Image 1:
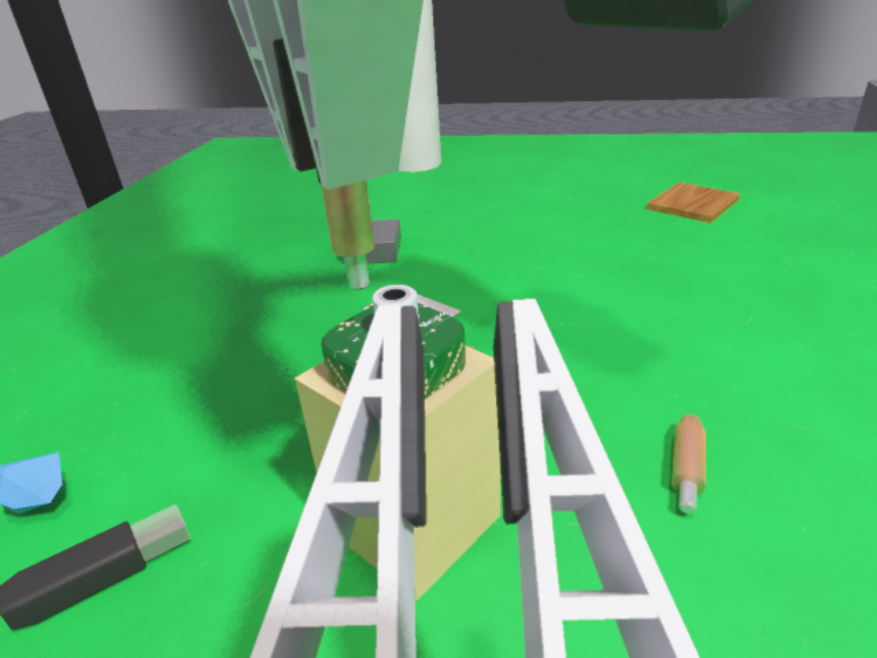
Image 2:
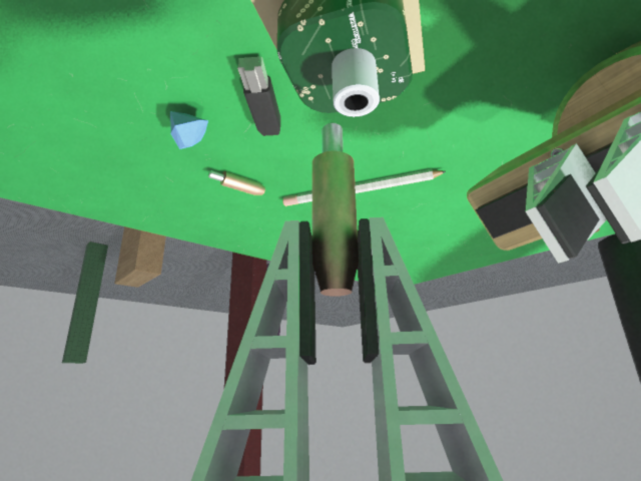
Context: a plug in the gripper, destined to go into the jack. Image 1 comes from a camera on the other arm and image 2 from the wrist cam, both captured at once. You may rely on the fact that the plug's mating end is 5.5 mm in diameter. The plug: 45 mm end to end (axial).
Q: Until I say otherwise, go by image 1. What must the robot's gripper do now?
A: Shift the plug 8.8 mm to the right and 2.9 mm toward the viewer. Then slide it straight in.
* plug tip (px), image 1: [359, 286]
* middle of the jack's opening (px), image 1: [394, 294]
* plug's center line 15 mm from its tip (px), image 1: [351, 233]
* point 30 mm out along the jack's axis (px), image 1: [381, 183]
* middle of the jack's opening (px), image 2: [356, 102]
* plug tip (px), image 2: [331, 127]
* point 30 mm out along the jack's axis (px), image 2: [363, 210]
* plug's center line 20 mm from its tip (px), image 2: [333, 194]
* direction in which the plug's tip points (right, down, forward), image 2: [-0.01, -0.93, 0.38]
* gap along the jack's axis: 2.1 mm
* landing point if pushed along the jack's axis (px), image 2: [331, 120]
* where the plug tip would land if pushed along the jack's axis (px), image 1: [360, 293]
